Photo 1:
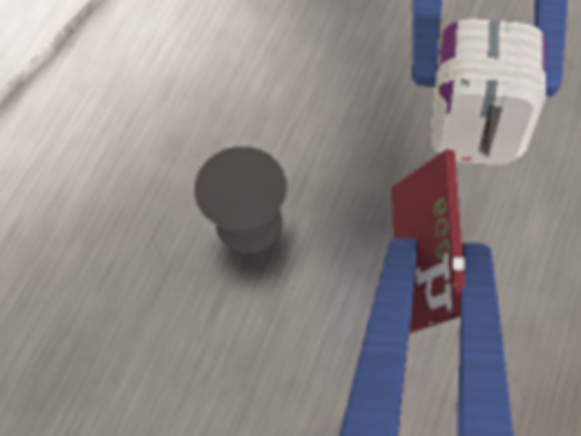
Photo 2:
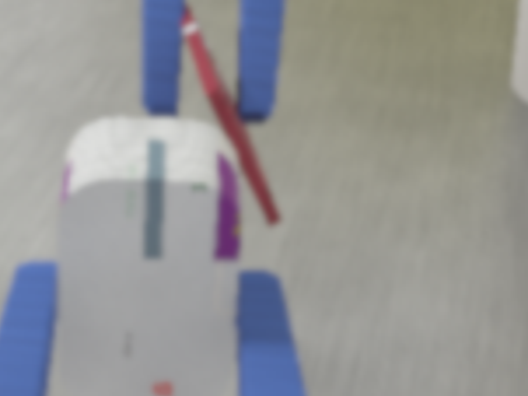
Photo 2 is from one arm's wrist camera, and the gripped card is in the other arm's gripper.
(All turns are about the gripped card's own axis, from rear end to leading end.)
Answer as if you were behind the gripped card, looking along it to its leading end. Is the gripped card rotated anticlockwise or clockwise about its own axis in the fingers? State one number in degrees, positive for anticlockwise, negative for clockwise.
-29
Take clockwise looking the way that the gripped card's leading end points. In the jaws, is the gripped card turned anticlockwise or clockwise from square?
clockwise
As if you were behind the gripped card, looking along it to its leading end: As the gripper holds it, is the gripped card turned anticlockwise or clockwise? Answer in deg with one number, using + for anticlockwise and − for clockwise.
-29
